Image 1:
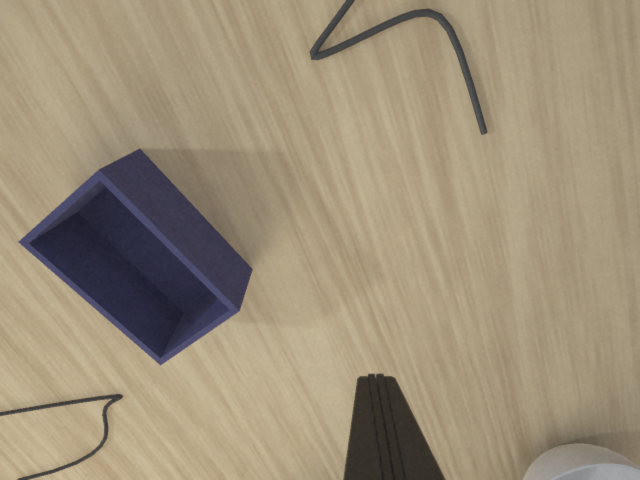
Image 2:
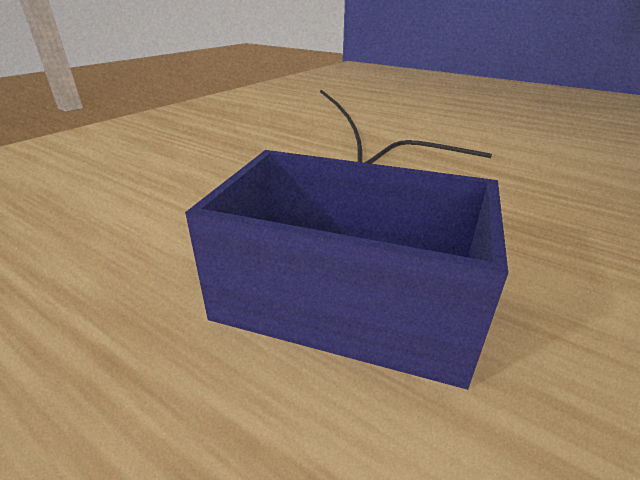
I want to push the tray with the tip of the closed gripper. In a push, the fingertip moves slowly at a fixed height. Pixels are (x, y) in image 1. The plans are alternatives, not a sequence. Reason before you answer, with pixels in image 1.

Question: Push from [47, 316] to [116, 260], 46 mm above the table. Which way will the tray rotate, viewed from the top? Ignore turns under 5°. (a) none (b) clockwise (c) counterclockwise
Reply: Center of mass: [153, 253]
Looking along the push, its line passes 12 mm left of the center of mass.
Pushing on the left turns it clockwise.
Answer: b

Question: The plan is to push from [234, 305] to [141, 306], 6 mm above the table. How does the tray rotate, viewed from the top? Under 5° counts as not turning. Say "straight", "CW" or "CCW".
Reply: Center of mass: [153, 253]
Looking along the push, its line passes 48 mm left of the center of mass.
Pushing on the left turns it clockwise.
Answer: CW

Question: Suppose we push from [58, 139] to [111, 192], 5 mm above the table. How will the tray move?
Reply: Center of mass: [153, 253]
The line of the push goes through the center of mass.
That leaves almost no lever to turn it.
Answer: It slides along with almost no turn.

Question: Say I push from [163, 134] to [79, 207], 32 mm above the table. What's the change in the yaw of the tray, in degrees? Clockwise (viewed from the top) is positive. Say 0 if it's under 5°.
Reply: Center of mass: [153, 253]
Looking along the push, its line passes 47 mm right of the center of mass.
Pushing on the right turns it counterclockwise.
Answer: -30

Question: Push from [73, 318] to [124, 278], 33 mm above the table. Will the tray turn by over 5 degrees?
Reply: Center of mass: [153, 253]
Looking along the push, its line passes 1 mm left of the center of mass.
That leaves almost no lever to turn it.
Answer: No

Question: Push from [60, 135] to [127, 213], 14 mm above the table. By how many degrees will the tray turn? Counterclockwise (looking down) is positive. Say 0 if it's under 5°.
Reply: Center of mass: [153, 253]
The line of the push goes through the center of mass.
That leaves almost no lever to turn it.
Answer: 0
